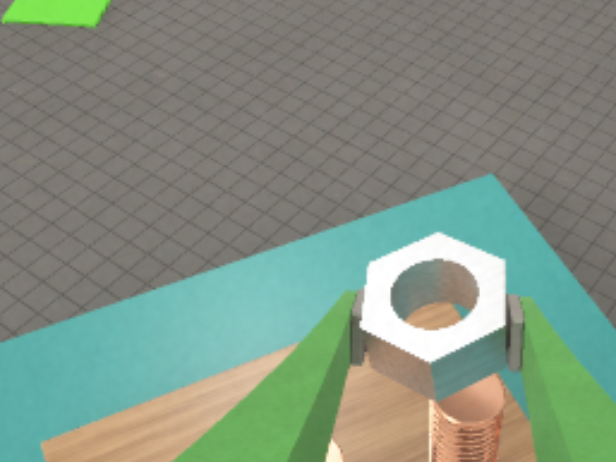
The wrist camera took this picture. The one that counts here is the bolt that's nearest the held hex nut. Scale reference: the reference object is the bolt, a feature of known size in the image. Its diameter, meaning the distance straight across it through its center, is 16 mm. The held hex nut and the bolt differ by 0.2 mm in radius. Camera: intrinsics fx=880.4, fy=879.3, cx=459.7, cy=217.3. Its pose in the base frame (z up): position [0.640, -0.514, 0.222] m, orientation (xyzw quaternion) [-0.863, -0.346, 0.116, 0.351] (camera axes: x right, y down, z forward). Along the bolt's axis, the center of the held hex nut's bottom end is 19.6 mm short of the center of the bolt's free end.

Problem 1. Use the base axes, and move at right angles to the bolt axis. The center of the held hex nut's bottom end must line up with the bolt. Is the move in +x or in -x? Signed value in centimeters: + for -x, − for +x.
-0.48
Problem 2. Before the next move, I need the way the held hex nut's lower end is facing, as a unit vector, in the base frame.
[0.07, 0.09, -0.99]
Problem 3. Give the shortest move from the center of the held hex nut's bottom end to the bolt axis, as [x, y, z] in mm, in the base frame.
[4.8, 4.2, 0.0]
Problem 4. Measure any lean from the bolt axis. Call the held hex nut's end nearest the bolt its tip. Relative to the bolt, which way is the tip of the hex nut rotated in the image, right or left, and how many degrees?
Right, 6 degrees
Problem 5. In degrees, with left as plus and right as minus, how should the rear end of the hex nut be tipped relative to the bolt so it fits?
-6°
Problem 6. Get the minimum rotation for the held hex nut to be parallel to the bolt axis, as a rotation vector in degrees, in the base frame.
[-5, 4, 0]
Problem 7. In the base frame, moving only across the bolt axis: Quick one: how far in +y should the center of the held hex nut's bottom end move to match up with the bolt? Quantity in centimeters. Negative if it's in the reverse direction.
0.42
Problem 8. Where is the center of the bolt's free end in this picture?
[468, 392]
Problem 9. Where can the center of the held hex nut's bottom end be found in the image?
[440, 336]
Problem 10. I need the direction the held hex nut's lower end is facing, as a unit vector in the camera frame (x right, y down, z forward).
[0.07, 0.67, 0.74]
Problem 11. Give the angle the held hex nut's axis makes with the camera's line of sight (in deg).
35 degrees
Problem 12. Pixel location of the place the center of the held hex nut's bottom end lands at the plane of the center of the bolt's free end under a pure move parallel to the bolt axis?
[438, 391]
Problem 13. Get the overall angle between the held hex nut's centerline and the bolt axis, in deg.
7 degrees
